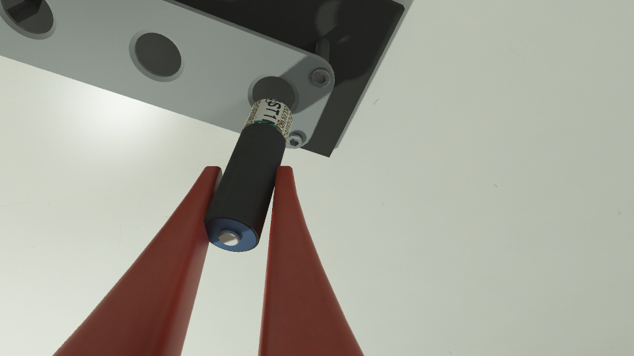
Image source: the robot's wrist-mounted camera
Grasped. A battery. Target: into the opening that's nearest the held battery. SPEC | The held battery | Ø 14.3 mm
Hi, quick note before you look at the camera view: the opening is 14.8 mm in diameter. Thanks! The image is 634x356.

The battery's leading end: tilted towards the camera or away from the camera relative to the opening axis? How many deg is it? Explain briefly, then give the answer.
If it were straight, the battery would be seen about 32° from end-on
It's seen about 37° from end-on
Its back end leans 37 - 32 = 5° away from the camera, so its leading end points towards the camera
Answer: towards, 5°
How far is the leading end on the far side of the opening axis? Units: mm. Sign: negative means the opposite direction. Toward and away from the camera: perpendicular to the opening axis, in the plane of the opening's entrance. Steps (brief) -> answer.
Leading end at x=271, y=116, opening at x=273, y=97
Gap along the axis ≈ 6.7 mm
Pushed straight in, it lands at x=274, y=106
Its miss has a component of 8.2 px away from the camera
Scale that way ≈ 2.54 px/mm
Offset = 8.2 / 2.54 = 3.2 mm
Answer: 3.2
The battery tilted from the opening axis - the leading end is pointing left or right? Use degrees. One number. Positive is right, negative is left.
3
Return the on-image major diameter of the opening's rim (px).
44 px
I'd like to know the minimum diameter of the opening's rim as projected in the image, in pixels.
38 px
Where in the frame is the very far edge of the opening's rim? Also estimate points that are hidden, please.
x=268, y=115
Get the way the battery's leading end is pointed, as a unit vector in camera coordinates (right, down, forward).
[0.12, -0.69, 0.71]
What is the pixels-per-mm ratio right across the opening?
3.0
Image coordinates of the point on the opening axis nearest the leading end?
x=270, y=107
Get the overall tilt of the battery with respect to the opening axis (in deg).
6°
